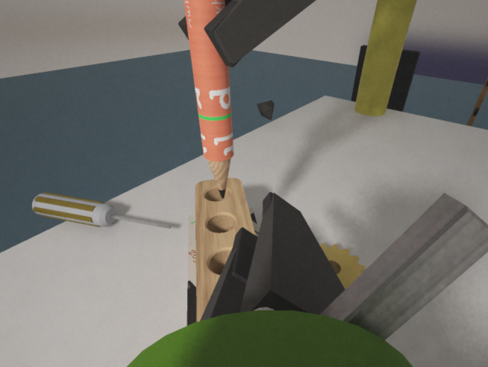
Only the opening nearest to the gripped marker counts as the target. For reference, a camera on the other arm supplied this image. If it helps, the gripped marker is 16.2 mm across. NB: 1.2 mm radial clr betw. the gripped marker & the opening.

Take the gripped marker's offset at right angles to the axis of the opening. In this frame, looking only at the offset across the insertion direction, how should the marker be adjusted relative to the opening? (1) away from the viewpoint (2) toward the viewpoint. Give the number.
1
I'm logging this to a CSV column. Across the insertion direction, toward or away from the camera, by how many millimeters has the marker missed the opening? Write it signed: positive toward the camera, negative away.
5
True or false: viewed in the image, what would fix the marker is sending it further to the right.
False
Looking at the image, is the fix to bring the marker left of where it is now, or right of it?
The fix is to bring it left.
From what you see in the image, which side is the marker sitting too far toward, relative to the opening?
The right
